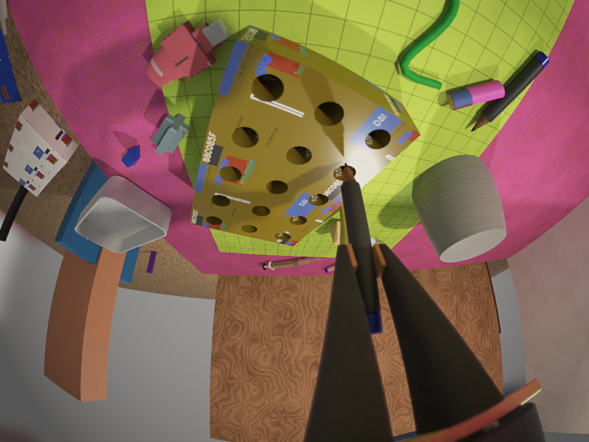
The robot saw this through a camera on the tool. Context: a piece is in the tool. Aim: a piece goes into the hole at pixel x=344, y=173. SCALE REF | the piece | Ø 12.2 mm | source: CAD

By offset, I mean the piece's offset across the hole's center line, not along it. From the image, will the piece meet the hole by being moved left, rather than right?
Yes
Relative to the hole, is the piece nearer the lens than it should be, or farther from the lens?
Nearer
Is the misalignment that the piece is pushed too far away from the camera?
No
